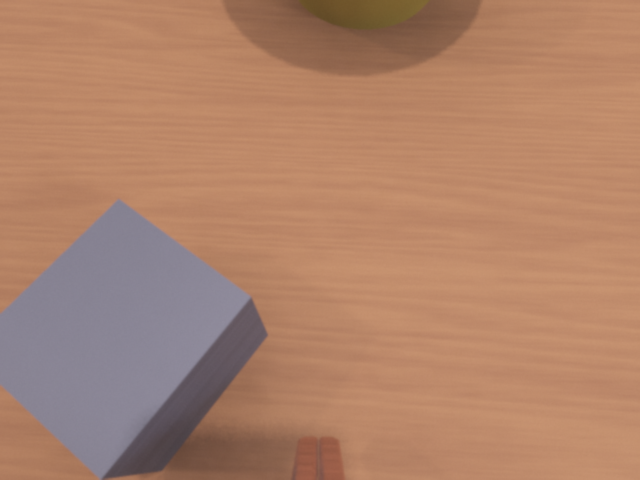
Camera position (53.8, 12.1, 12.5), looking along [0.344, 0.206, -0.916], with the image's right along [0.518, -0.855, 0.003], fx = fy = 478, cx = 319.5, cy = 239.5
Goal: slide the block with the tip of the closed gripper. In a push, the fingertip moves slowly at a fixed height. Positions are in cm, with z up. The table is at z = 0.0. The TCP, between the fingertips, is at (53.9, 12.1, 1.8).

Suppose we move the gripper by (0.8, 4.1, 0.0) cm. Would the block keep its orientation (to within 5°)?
No.

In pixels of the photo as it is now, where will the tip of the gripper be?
(184, 312)

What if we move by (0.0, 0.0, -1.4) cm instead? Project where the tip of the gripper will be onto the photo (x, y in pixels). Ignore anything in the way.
(318, 446)

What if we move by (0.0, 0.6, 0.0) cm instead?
(292, 428)
